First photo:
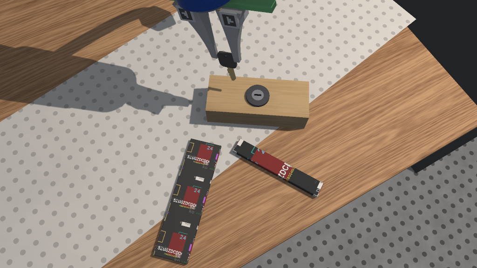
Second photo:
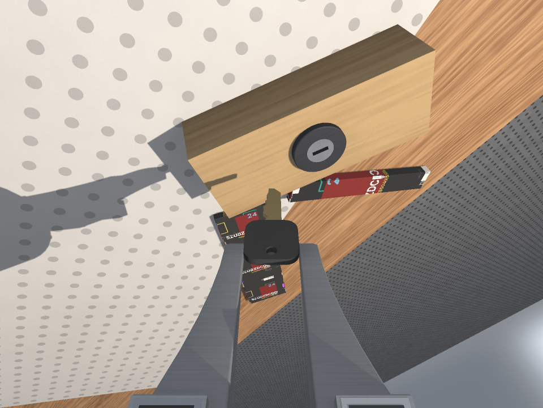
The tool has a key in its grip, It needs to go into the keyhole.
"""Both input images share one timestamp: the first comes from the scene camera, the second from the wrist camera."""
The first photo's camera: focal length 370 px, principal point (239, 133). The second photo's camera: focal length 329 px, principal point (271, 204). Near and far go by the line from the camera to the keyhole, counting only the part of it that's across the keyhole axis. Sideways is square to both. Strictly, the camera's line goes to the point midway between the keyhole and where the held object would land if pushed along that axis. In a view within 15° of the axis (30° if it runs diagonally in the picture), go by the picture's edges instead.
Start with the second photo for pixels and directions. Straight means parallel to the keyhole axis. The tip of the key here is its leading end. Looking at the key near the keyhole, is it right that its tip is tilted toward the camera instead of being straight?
No
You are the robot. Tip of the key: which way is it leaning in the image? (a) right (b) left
a
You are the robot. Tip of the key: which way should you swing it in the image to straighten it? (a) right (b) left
b
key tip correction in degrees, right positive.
-11.1
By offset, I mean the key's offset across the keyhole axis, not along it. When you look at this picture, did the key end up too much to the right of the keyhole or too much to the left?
left
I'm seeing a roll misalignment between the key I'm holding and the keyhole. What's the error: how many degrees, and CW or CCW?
18.9° CW
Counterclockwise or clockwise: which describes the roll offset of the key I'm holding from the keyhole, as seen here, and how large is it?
Clockwise, 18.9°.
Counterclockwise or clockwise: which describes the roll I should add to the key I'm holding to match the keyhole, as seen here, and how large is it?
Counterclockwise, 18.9°.
